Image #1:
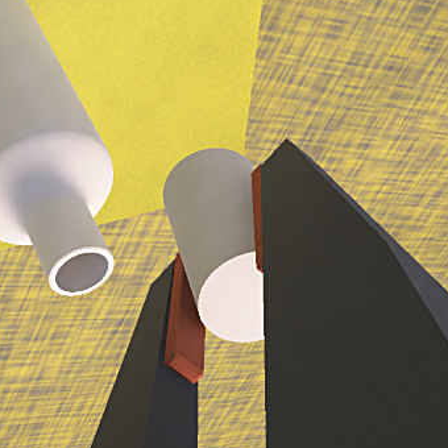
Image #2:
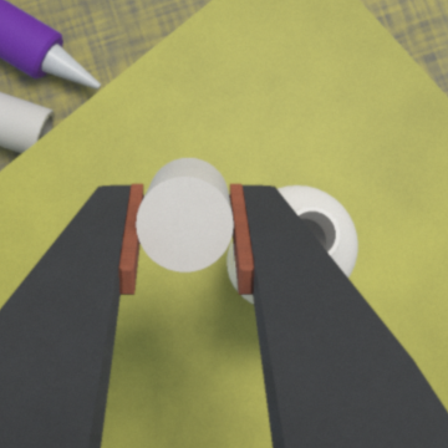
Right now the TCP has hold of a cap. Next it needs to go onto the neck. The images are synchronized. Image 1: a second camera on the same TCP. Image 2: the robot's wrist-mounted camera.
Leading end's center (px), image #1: [210, 189]
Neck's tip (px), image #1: [82, 272]
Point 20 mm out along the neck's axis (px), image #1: [126, 368]
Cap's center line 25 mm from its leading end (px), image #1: [248, 285]
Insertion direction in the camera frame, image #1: [-0.42, -0.67, 0.62]
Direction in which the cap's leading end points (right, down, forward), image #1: [-0.22, -0.54, 0.81]
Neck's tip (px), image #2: [312, 234]
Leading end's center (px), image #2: [188, 197]
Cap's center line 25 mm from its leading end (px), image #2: [185, 221]
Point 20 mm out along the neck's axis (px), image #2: [330, 221]
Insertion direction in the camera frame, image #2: [0.00, 0.15, 0.99]
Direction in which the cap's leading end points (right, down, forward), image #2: [0.02, -0.15, 0.99]
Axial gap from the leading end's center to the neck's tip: 0.2 cm
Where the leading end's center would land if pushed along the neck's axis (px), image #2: [188, 199]
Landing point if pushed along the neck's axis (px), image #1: [204, 180]
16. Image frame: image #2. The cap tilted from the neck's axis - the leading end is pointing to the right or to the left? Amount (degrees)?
Right, 1°
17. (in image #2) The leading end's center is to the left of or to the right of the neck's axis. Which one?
Left
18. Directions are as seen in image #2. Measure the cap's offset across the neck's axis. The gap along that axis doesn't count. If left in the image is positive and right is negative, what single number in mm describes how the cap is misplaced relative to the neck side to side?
+24 mm
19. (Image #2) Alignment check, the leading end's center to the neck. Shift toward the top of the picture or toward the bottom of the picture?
Down
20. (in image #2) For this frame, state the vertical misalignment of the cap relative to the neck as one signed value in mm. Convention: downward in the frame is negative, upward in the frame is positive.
+7 mm
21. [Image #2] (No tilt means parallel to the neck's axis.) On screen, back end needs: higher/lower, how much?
Higher, 17°
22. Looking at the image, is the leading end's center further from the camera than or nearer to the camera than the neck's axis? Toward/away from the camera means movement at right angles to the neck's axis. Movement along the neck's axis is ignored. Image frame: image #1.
Nearer
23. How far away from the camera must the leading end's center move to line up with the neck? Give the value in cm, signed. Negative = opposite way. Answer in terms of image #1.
0.6
